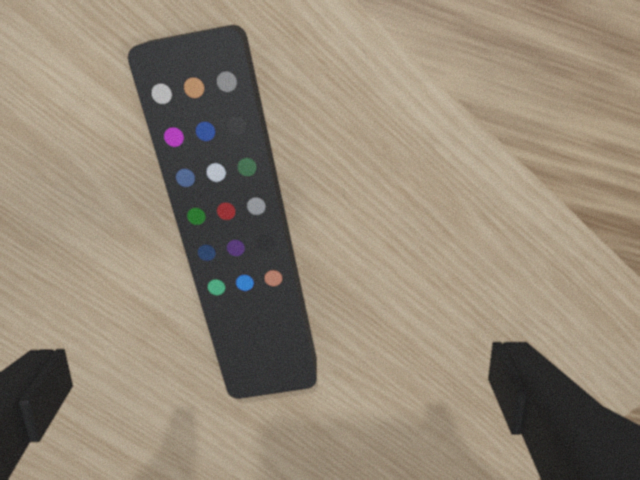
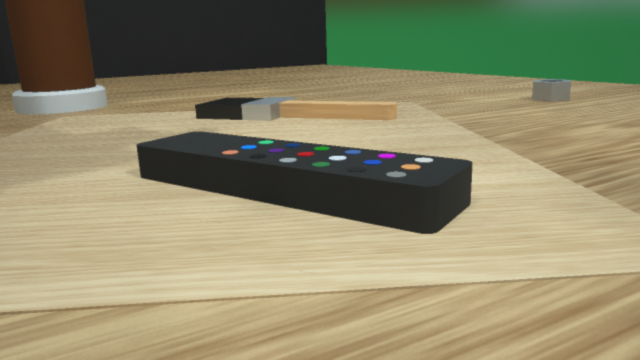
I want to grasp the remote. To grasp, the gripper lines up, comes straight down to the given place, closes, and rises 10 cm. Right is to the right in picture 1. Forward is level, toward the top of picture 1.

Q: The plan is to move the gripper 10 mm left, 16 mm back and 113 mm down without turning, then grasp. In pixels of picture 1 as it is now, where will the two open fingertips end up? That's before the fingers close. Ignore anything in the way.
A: (158, 233) and (387, 229)

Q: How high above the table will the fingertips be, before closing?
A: 8 mm

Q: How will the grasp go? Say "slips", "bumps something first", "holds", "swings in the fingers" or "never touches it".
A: holds
